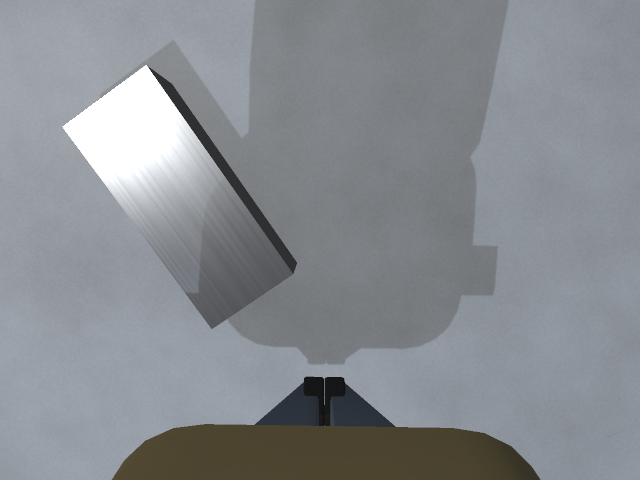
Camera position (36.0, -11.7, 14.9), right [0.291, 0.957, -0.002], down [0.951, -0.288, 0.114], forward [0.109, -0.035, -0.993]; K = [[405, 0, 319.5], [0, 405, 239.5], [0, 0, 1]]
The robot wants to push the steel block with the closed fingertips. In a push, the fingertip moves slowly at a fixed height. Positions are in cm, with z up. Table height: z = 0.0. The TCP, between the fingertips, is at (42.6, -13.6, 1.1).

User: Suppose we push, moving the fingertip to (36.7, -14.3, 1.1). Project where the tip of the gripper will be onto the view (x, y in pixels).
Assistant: (255, 235)

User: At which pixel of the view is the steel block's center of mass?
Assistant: (191, 201)

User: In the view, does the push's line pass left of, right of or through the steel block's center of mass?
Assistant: Right of it

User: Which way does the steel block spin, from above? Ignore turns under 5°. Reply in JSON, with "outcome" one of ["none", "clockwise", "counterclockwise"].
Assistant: {"outcome": "counterclockwise"}
